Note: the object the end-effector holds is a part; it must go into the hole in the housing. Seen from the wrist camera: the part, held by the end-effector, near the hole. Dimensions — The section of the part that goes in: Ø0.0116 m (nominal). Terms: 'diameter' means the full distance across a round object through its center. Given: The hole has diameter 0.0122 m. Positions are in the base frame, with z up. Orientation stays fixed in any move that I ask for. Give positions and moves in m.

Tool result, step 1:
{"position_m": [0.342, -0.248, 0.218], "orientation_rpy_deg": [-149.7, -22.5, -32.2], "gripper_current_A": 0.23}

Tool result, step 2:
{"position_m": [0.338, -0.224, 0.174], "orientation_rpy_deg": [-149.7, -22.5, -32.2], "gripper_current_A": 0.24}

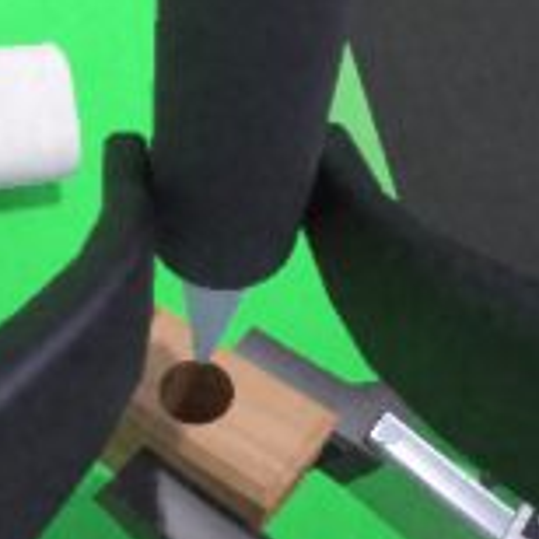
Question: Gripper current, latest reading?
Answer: 0.24 A
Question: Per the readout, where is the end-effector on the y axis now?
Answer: -0.224 m
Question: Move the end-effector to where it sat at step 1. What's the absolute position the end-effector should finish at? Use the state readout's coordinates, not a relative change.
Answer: [0.342, -0.248, 0.218]
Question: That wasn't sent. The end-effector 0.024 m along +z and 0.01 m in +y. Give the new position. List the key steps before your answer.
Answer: Now at [0.338, -0.224, 0.174]
Move by [0.000, 0.010, 0.024]
x: 0.338 + 0.000 = 0.338
y: -0.224 + 0.010 = -0.214
z: 0.174 + 0.024 = 0.198
Final answer: [0.338, -0.214, 0.198]
